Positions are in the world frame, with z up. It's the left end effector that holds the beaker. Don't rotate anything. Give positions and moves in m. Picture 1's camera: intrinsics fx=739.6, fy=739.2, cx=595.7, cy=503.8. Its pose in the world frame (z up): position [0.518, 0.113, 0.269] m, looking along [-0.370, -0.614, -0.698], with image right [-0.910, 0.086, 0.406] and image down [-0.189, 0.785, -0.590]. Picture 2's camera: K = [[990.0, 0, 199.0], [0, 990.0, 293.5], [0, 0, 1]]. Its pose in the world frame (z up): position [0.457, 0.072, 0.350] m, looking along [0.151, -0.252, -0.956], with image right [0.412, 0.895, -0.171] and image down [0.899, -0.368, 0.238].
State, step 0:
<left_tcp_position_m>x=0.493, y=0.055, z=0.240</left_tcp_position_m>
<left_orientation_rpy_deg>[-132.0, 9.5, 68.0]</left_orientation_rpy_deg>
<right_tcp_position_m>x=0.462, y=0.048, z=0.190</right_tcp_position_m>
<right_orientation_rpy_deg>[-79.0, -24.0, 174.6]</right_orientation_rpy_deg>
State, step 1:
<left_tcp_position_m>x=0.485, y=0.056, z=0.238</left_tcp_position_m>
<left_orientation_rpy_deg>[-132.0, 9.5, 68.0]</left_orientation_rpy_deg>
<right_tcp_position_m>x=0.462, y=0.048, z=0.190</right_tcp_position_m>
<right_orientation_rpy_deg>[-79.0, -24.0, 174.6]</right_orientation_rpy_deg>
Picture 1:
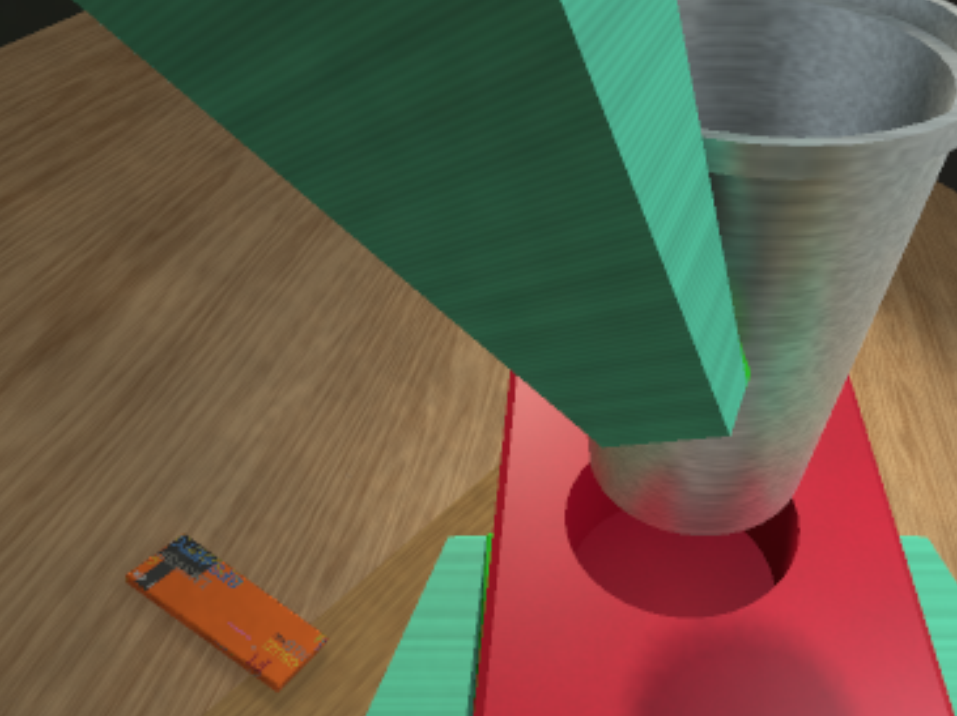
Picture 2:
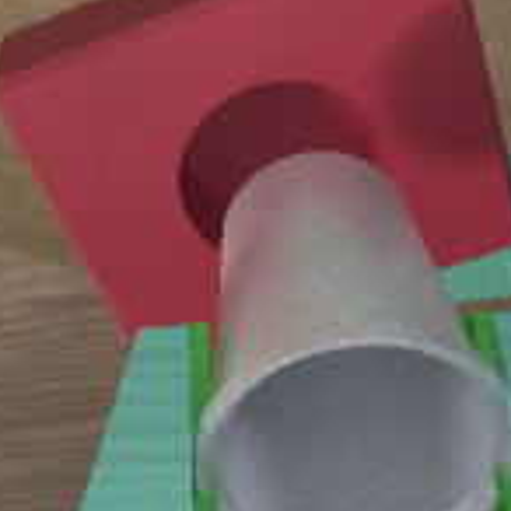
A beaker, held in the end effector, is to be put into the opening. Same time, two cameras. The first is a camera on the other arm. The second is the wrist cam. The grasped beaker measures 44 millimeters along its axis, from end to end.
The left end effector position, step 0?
x=0.493, y=0.055, z=0.240
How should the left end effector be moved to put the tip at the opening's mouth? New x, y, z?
x=0.478, y=0.053, z=0.223
